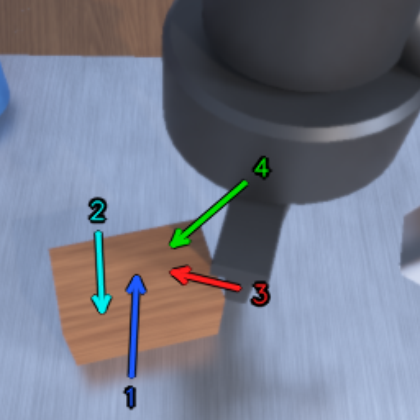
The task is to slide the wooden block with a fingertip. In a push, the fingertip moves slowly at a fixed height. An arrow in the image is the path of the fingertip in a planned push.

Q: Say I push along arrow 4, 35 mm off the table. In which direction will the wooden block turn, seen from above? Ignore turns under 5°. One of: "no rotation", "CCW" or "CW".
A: no rotation
